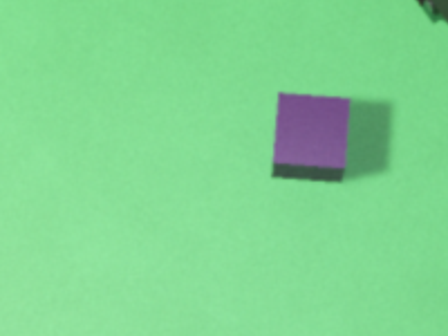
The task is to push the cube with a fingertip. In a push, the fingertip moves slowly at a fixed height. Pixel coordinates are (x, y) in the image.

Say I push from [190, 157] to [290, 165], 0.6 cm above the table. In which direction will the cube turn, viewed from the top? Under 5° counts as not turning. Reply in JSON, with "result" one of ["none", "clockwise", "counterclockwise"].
{"result": "counterclockwise"}
